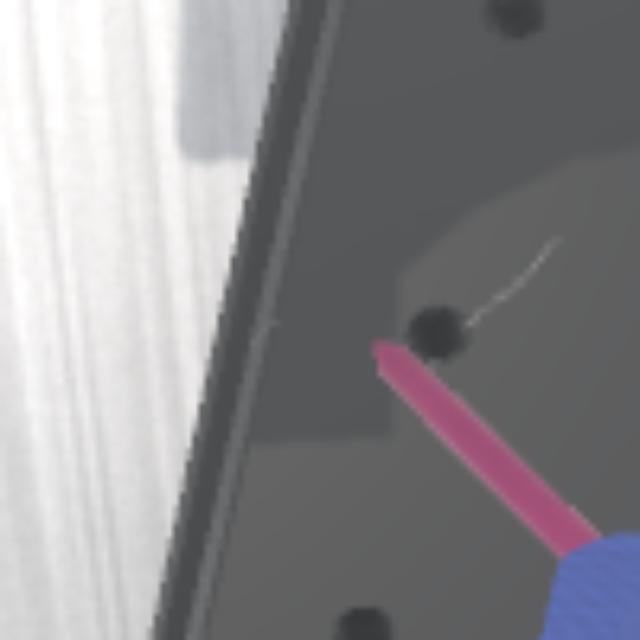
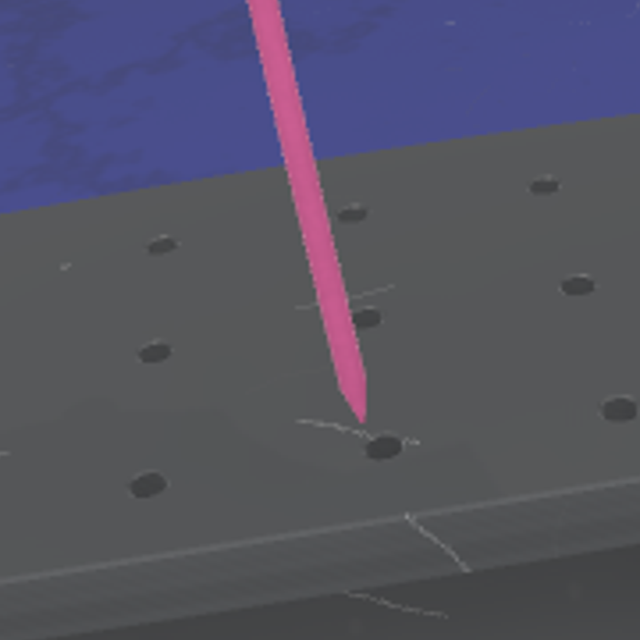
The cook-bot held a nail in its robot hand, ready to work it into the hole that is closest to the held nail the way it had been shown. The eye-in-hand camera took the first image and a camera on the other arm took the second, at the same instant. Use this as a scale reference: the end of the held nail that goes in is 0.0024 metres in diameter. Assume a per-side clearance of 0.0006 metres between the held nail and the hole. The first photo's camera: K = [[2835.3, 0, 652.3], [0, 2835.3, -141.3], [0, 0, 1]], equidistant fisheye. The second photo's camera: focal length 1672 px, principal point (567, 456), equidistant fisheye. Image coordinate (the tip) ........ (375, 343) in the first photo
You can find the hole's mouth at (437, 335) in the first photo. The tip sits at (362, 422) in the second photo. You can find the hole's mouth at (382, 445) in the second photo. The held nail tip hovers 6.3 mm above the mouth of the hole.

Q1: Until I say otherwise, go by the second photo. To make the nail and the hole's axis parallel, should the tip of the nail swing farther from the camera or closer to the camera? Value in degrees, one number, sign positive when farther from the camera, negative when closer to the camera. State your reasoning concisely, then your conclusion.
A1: If it were straight, the nail would be seen about 54° from end-on
It's seen about 69° from end-on
Its rear end leans 69 - 54 = 15° farther from the camera, so its tip points closer to the camera
So: 15
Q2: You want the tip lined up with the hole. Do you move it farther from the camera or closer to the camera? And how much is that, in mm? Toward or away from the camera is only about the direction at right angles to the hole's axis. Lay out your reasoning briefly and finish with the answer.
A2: The second photo: tip at (362, 422), hole at (382, 445)
The first photo: tip at (375, 343), hole at (437, 335)
Let g be the gap along the axis, d the offset away from the second photo's camera, and s the offset to the right in the second photo
s ≈ -1.4 mm
In the second photo it looks 2.2 mm out along the axis: 0.8 g + 0.6 d = 2.2
In the first photo it looks -3.8 mm across the axis (right is positive): 0.9 d - 0.43 s = -3.8
Solving: g = 6.4 mm, d = -4.9 mm
So: 4.9 mm farther
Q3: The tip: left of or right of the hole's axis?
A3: Left
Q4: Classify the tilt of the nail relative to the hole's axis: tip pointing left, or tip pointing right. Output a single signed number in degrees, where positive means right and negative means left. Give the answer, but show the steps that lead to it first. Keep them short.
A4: Tip at (362, 422)
30 mm back along its center line: (281, 83)
If it were straight, that would be at (309, 107)
The difference has a component of 24.7 px left
At about 12.79 px/mm, that's 24.7 / 12.79 = 1.9 mm
Its rear end leans asin(1.9 / 30) = 4° that way, so its tip points right
So: 4
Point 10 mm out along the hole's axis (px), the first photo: (455, 399)
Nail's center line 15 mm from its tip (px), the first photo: (469, 437)
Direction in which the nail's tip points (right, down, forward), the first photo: [-0.44, -0.21, 0.88]
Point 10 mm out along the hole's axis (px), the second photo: (367, 354)
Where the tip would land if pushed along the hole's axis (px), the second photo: (373, 480)
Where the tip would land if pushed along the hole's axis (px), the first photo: (367, 303)
